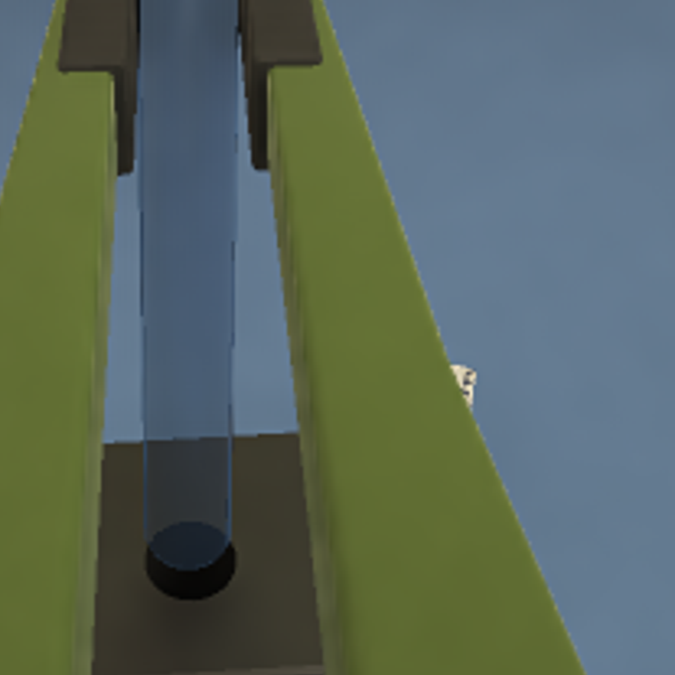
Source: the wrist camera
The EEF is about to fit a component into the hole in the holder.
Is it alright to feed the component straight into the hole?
Yes. It's lined up and straight, so guide it straight in.
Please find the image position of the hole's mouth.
[190, 559]
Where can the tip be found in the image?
[187, 536]
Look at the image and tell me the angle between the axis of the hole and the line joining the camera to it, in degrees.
40°
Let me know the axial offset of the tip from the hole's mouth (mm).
3.3 mm
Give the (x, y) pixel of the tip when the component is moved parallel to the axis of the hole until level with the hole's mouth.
[188, 556]
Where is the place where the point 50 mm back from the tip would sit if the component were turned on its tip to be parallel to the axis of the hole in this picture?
[175, 179]
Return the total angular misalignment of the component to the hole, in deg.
2°
